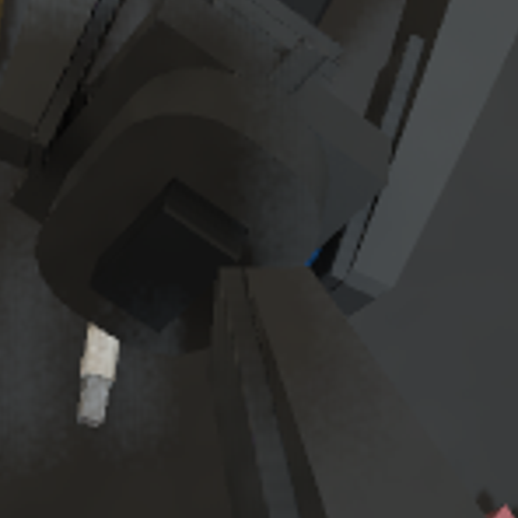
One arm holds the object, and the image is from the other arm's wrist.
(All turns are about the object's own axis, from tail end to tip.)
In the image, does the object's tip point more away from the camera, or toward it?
toward
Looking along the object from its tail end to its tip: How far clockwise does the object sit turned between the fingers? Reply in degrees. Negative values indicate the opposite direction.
-13
